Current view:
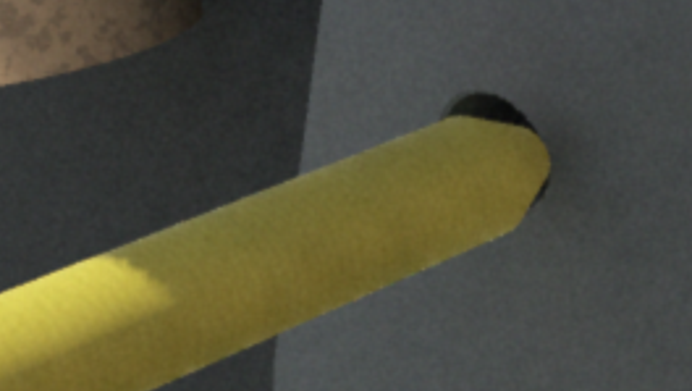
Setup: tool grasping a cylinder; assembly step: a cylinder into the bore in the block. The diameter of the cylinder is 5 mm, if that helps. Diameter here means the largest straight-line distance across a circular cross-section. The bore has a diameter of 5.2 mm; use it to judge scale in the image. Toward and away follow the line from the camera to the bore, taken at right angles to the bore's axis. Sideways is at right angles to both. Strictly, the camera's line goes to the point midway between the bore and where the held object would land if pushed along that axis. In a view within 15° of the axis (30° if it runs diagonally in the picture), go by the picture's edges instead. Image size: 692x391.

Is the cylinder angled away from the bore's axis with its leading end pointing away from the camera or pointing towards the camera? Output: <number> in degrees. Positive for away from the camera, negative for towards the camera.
0
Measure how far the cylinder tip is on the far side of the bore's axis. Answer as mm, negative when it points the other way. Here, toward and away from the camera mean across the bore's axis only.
-1.7
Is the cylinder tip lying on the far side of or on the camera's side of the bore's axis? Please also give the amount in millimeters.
camera's side, 1.7 mm
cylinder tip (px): (524, 155)
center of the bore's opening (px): (491, 154)
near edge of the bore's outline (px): (535, 136)
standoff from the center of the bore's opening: 0.2 mm
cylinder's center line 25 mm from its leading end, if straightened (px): (59, 352)
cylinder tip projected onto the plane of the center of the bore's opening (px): (526, 154)
